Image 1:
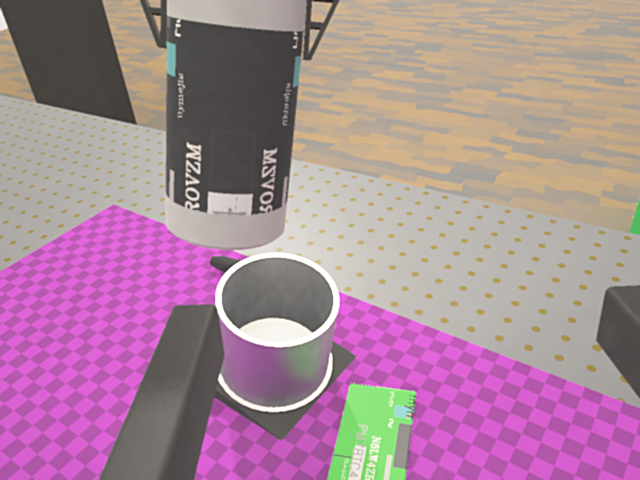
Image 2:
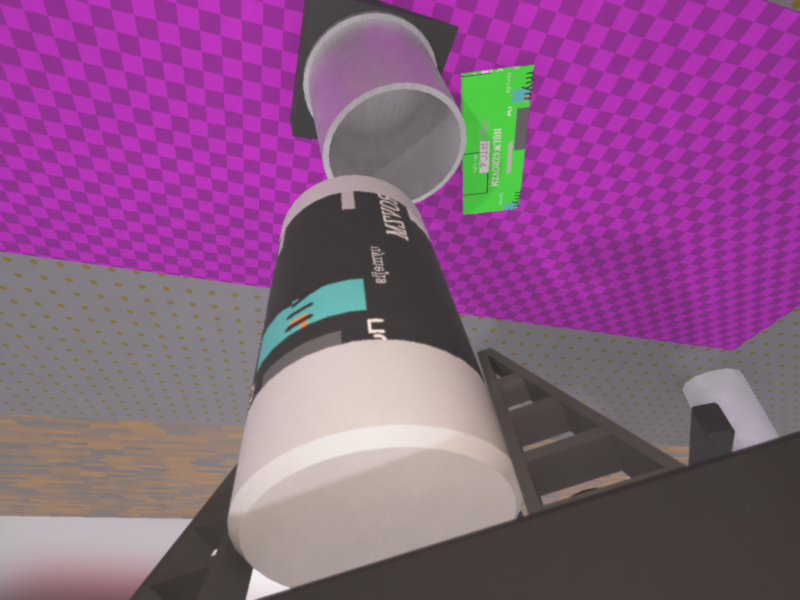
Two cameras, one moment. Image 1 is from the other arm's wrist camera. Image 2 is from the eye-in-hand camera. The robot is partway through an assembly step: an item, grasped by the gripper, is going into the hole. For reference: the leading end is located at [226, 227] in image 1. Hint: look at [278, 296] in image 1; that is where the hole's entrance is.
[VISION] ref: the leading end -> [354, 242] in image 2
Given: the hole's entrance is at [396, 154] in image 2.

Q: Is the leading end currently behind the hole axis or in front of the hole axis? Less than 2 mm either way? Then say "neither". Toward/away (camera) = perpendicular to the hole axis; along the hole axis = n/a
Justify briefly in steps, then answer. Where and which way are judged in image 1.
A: Image 1: leading end at [226, 227], hole at [278, 296]
Image 2: leading end at [354, 242], hole at [396, 154]
Let g be the gap along the axis, d the offset away from image 1's camera, and s the offset to the right in image 1
s ≈ -22.7 mm
In image 1 it looks 26.8 mm out along the axis: 0.66 g + 0.75 d + 0.05 s = 26.8
In image 2 it looks 21.6 mm out along the axis: 0.62 g - 0.78 d - 0.11 s = 21.6
Solving: g = 36.9 mm, d = 4.8 mm
Final answer: behind
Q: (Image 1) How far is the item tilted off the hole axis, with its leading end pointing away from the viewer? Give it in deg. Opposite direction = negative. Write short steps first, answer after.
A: If it were straight, the item would be seen about 48° from end-on
It's seen about 67° from end-on
Its tail end leans 67 - 48 = 19° away from the viewer, so its leading end points toward the viewer
Final answer: -19
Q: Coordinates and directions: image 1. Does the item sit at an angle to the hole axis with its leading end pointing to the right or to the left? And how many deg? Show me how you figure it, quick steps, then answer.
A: Leading end at [226, 227]
50 mm back along its center line: [232, 105]
If it were straight, that would be at [223, 121]
The difference has a component of 7.2 px to the right
At about 2.78 px/mm, that's 7.2 / 2.78 = 2.6 mm
Its tail end leans asin(2.6 / 50) = 3° that way, so its leading end points to the left
Final answer: left, 3°
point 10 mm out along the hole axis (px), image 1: [278, 281]
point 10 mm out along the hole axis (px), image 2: [402, 170]
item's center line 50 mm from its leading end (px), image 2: [363, 337]
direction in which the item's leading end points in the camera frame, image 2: [-0.13, -0.58, 0.81]
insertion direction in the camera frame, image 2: [-0.22, -0.79, 0.57]
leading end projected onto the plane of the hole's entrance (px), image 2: [338, 173]
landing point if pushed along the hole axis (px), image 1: [227, 288]
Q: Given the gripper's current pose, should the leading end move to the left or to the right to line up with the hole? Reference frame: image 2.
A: right
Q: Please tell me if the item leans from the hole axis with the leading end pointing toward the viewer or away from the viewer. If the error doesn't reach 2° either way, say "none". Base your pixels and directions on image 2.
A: away
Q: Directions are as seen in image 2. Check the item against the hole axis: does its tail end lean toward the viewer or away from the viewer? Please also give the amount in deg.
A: toward, 19°
